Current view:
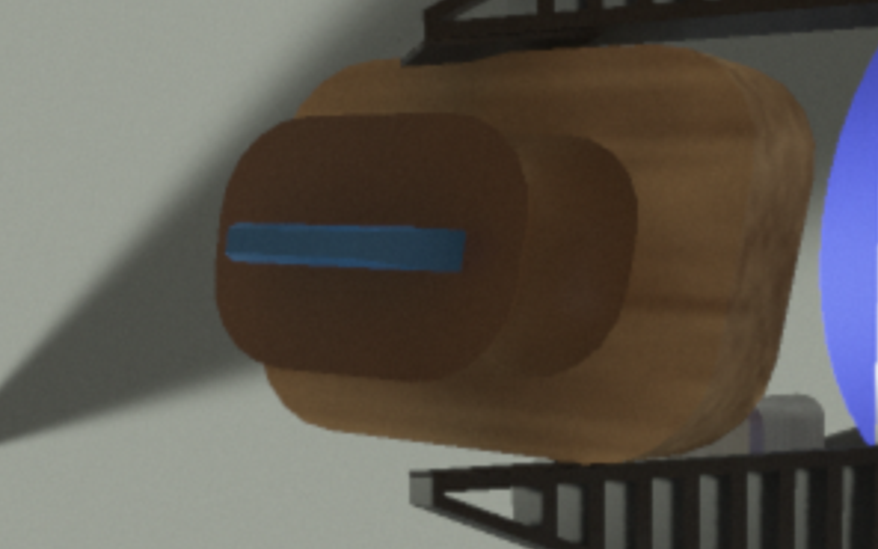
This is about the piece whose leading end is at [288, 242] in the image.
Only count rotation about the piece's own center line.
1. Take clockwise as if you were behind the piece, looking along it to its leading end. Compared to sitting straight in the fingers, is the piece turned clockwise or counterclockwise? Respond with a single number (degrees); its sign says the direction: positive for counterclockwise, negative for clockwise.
10.2
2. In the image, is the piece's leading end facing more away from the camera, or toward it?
Toward
